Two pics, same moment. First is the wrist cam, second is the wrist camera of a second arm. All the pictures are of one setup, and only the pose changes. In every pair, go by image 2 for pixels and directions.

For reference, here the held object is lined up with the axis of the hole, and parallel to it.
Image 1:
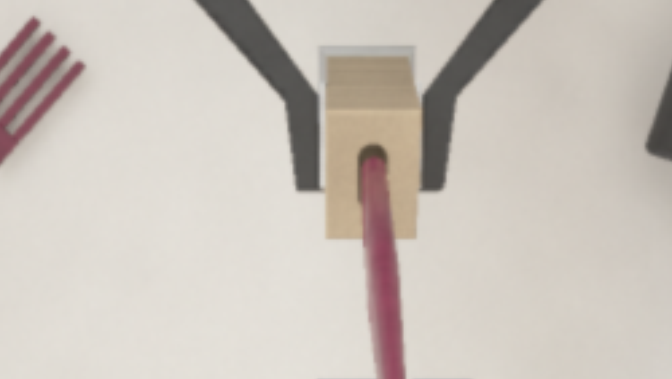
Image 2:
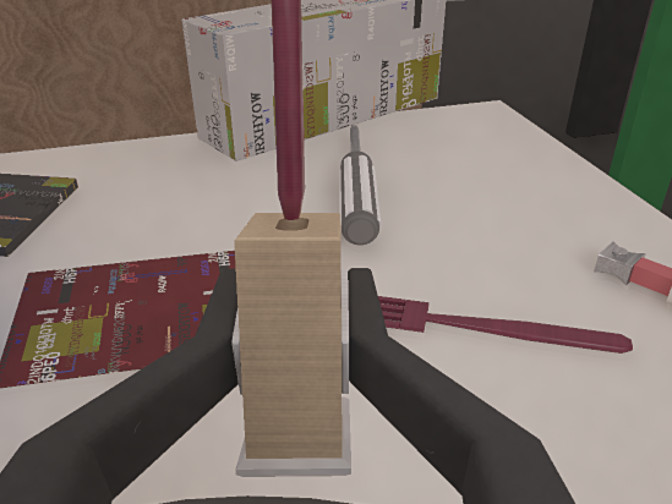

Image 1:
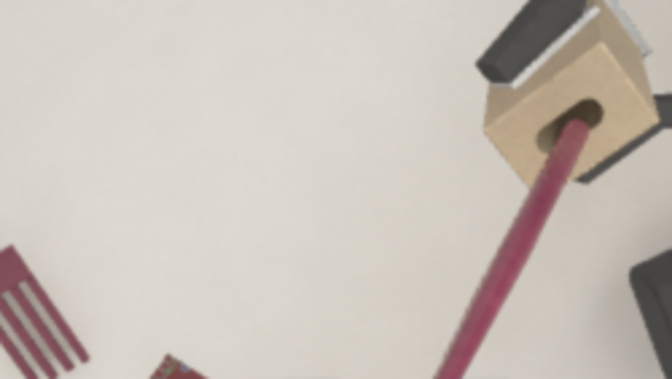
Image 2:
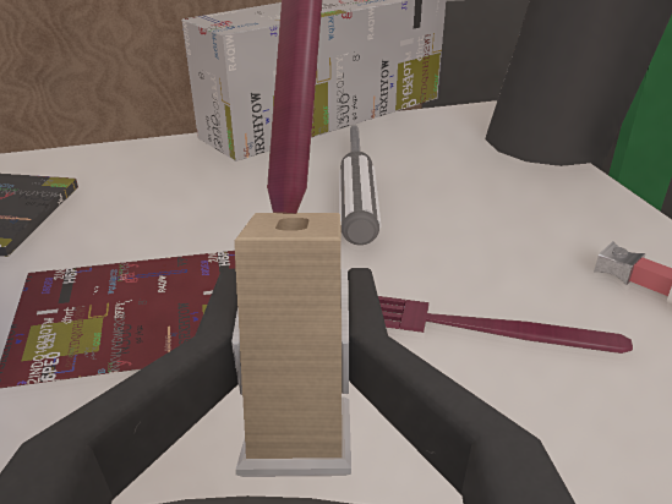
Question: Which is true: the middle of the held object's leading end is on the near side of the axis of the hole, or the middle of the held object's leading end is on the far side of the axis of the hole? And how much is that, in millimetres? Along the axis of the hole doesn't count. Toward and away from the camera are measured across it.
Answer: 1 mm to the far side
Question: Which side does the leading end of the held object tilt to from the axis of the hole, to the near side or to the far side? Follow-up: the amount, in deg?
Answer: 12 degrees to the near side
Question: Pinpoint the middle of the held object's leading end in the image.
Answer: [284, 213]
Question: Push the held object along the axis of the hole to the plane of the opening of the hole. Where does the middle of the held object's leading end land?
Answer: [284, 223]

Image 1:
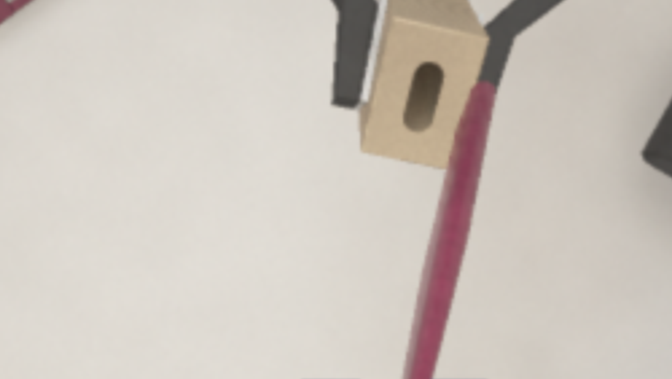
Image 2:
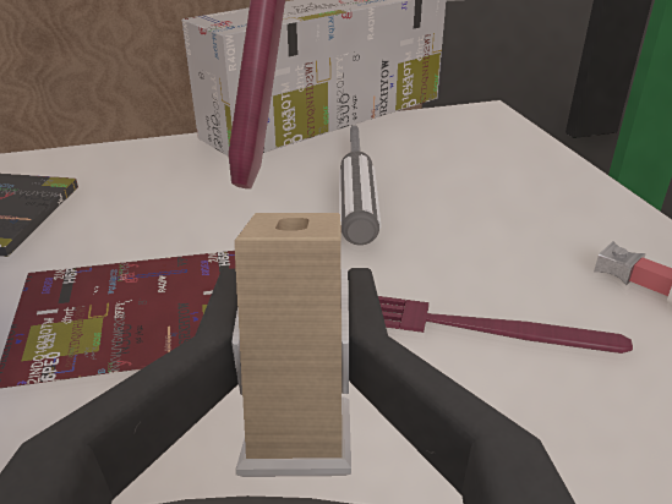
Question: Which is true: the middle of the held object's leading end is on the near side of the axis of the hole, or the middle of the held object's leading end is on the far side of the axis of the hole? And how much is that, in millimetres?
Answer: 2 mm to the near side
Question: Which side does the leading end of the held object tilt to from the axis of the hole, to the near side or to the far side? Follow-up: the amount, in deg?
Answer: 13 degrees to the near side
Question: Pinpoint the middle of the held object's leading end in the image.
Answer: [241, 186]
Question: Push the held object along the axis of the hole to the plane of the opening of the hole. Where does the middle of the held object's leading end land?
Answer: [243, 227]

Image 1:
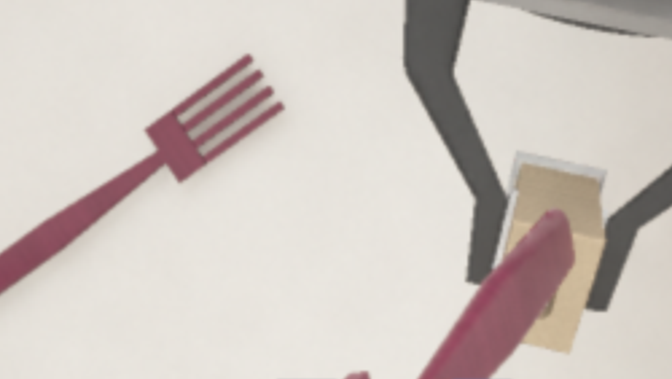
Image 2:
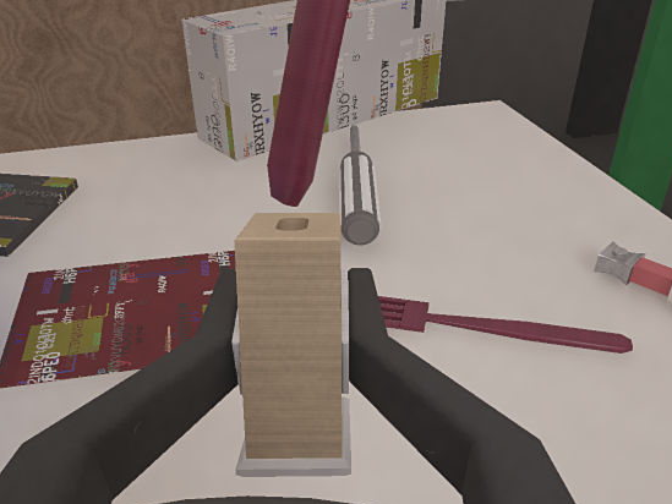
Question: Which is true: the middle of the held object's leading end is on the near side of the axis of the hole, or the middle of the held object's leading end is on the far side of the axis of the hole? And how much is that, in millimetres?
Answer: 13 mm to the near side
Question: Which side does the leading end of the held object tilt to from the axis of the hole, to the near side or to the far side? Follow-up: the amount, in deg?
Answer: 2 degrees to the far side
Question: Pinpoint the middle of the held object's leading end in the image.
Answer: [284, 200]
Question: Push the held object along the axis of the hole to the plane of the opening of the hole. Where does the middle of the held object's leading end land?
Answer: [285, 240]

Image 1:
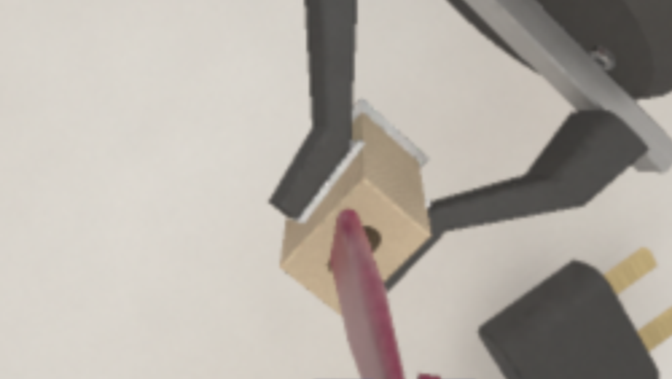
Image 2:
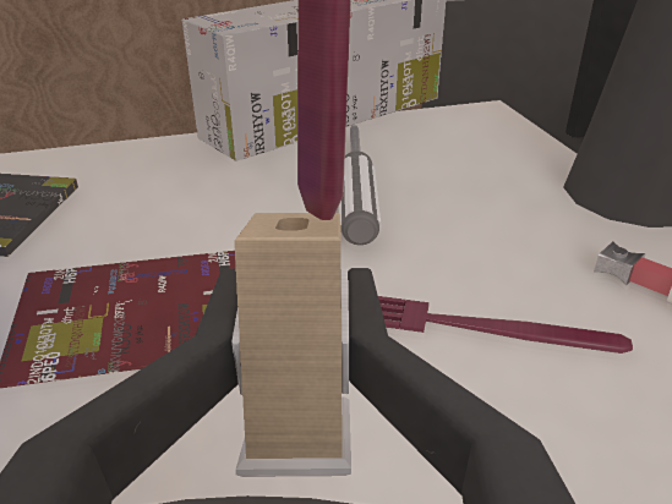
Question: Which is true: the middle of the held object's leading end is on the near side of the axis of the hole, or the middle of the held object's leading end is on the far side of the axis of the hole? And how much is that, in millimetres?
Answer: 2 mm to the near side
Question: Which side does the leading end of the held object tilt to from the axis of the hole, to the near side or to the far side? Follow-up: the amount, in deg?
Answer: 10 degrees to the far side
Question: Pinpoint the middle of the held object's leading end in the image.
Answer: [319, 214]
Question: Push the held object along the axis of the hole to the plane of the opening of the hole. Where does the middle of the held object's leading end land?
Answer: [319, 226]
